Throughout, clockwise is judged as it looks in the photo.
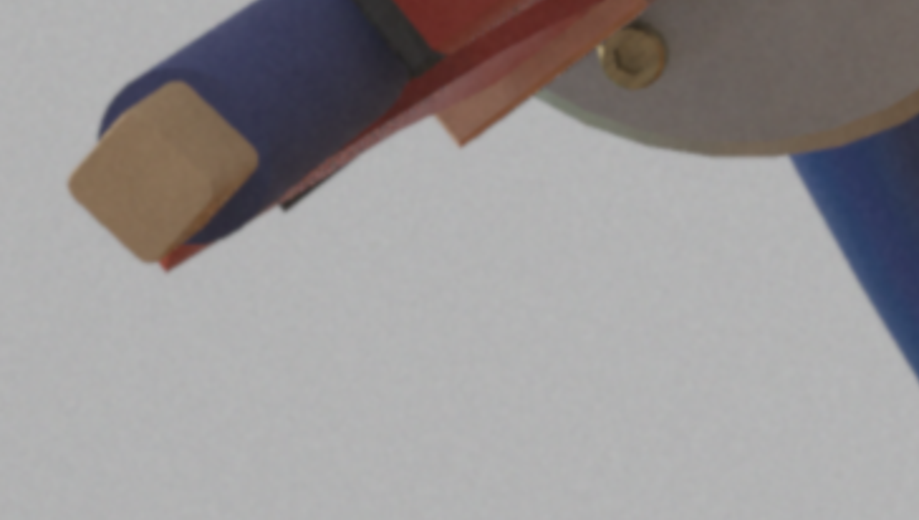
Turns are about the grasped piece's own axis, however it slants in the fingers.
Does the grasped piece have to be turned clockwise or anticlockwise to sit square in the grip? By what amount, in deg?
9° clockwise

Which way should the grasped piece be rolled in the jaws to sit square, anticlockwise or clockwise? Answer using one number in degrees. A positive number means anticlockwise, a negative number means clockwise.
-9
